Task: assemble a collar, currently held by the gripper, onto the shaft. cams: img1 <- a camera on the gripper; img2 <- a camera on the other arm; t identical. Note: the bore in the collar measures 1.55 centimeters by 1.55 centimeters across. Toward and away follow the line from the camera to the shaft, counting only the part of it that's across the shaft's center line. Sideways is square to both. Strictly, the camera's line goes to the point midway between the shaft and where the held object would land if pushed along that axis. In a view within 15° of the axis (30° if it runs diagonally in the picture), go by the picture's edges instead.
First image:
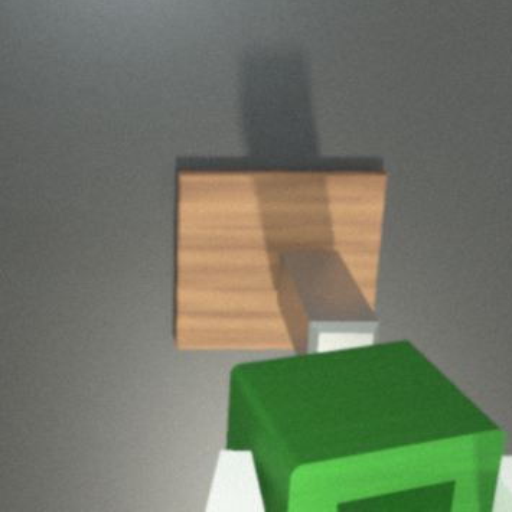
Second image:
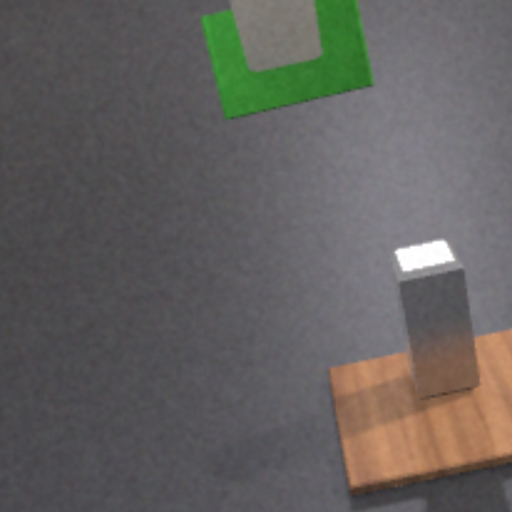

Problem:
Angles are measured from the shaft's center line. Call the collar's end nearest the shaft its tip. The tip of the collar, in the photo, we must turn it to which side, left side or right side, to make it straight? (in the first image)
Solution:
right
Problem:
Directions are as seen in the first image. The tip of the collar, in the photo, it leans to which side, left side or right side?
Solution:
left
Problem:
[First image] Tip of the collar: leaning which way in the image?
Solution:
Left
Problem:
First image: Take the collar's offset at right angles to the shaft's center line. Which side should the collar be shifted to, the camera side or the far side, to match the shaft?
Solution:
The far side, 26.7 mm.
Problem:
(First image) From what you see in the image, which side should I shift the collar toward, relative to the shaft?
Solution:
The right
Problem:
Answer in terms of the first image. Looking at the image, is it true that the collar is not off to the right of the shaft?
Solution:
Yes
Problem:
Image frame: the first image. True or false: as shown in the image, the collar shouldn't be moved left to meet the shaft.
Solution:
True
